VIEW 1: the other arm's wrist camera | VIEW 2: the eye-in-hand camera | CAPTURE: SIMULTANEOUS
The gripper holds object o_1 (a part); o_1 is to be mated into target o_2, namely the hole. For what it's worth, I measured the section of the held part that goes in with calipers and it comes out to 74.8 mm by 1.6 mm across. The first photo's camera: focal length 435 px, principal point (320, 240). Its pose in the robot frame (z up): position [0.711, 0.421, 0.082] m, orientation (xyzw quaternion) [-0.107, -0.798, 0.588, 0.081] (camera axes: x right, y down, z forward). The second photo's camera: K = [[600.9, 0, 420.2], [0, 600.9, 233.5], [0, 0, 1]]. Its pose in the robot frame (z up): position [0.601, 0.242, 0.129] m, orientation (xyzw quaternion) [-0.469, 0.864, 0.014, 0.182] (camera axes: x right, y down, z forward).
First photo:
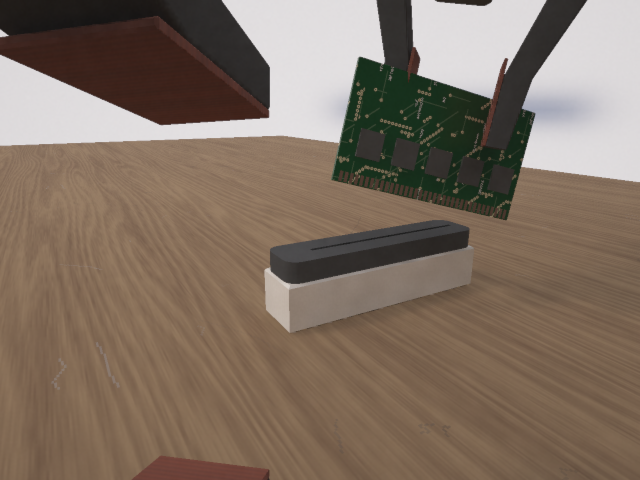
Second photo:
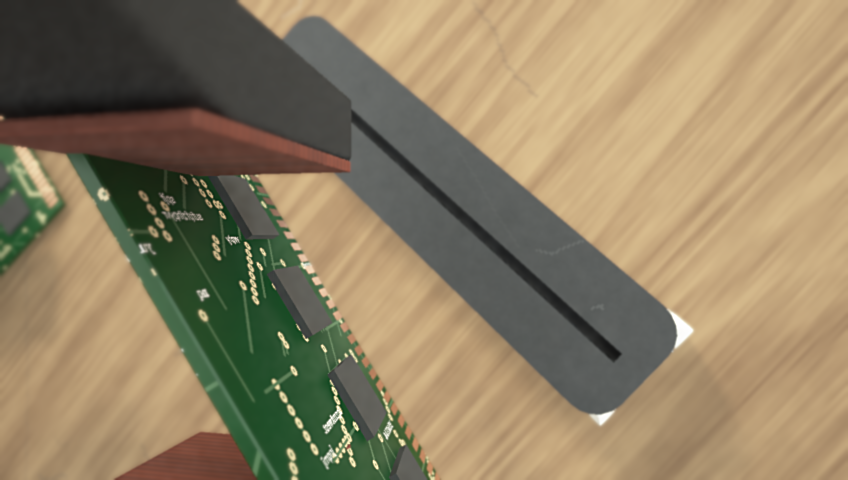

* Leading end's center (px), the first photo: (424, 201)
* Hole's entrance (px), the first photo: (387, 236)
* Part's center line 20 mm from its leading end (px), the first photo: (437, 148)
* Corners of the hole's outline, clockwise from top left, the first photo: (312, 248), (446, 224), (449, 225), (315, 249)
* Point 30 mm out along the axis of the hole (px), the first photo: (390, 166)
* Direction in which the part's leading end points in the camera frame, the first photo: [-0.22, 0.97, 0.11]
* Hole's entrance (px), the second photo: (451, 206)
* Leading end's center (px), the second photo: (318, 285)
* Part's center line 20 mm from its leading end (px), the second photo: (274, 300)
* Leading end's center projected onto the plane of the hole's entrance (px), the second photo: (370, 292)
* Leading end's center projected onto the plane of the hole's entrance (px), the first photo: (420, 250)
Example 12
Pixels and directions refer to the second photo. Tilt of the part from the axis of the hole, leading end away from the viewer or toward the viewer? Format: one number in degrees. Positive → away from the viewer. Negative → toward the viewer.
16
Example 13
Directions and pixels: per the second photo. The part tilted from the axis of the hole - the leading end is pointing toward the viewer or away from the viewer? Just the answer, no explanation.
Away
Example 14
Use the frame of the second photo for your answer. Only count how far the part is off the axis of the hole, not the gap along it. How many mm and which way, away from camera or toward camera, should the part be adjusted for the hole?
9.3 mm toward the camera.
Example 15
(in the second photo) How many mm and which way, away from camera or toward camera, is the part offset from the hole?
9.3 mm away from the camera.
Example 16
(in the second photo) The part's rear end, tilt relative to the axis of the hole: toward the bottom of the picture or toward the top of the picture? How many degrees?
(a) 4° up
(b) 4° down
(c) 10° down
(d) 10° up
b
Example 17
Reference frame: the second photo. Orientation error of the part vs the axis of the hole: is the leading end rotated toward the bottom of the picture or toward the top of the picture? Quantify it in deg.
Up, 4°
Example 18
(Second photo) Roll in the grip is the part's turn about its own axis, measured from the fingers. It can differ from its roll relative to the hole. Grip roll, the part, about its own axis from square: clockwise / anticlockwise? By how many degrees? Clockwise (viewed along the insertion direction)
Anticlockwise, 32°
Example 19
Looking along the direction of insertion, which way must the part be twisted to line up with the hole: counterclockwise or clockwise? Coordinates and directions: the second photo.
counterclockwise
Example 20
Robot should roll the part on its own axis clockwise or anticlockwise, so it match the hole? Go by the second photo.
anticlockwise
